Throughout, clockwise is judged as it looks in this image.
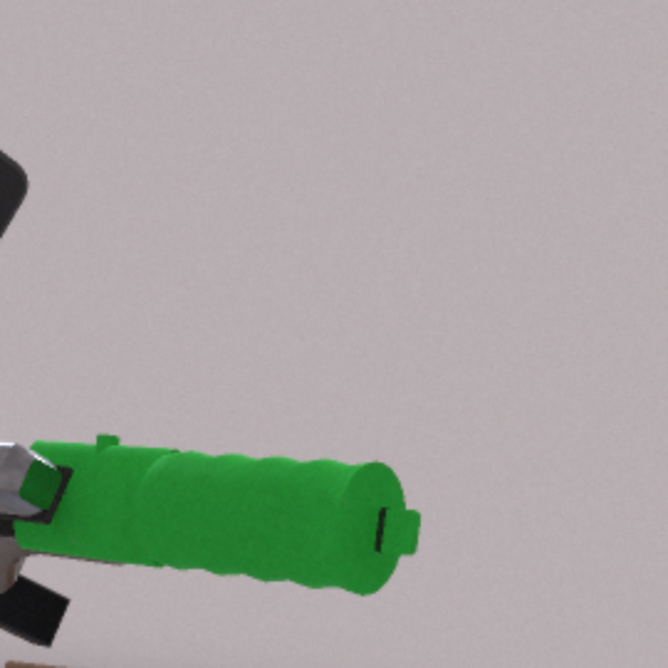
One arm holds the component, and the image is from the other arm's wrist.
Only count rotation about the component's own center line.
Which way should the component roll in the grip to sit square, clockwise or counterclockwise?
clockwise
